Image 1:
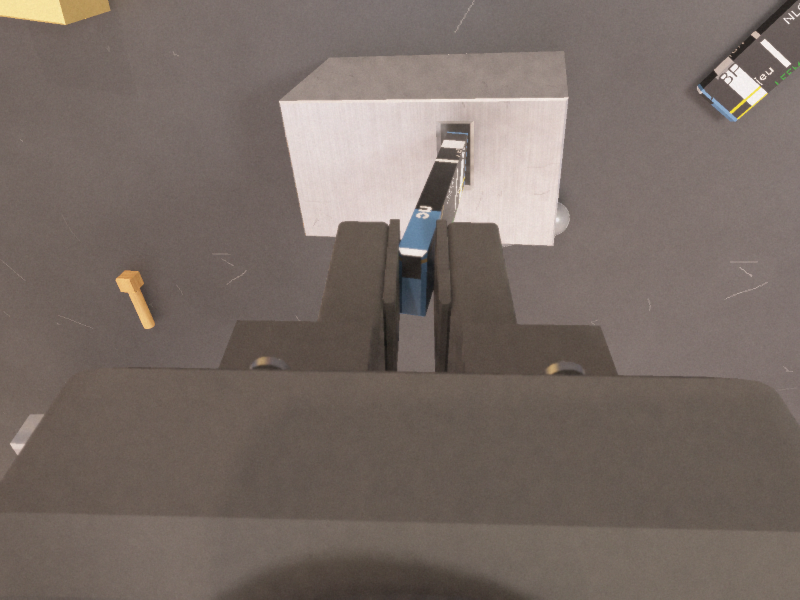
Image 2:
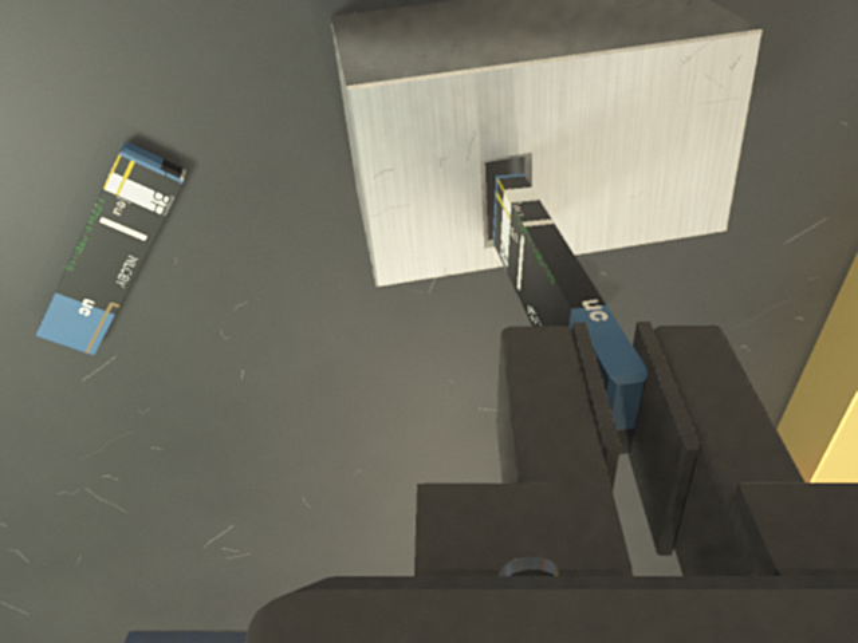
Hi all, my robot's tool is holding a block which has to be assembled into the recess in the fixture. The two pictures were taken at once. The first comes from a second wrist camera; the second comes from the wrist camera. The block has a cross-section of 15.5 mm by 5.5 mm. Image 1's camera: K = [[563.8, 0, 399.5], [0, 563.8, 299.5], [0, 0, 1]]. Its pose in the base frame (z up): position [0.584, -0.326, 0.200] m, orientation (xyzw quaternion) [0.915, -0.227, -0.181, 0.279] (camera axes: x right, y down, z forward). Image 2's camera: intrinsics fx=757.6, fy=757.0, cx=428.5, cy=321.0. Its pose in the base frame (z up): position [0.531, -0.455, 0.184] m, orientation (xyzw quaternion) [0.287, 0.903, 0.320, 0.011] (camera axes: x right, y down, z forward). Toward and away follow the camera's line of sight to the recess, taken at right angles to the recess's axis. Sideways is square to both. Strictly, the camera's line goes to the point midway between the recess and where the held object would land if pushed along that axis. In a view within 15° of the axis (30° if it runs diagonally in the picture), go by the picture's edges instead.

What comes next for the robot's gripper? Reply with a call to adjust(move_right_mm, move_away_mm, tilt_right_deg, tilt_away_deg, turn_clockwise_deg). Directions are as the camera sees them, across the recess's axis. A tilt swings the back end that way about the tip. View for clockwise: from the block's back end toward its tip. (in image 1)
adjust(-0.4, 0.4, 1, 0, -4)
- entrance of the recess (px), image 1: (455, 156)
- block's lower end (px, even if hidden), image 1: (456, 158)
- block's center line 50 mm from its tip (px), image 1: (423, 251)
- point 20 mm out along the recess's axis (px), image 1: (445, 187)
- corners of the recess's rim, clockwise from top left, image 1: (439, 125), (469, 124), (470, 186), (441, 186)
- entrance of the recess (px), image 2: (507, 202)
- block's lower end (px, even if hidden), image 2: (506, 208)
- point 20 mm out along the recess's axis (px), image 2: (533, 251)
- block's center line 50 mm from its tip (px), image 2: (591, 362)
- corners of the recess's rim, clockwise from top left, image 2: (486, 164), (526, 158), (526, 237), (489, 243)
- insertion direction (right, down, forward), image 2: [-0.16, -0.58, 0.79]
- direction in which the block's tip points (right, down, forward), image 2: [-0.18, -0.59, 0.79]
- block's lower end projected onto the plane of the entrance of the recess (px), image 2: (504, 203)
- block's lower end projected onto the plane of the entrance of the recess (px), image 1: (457, 155)
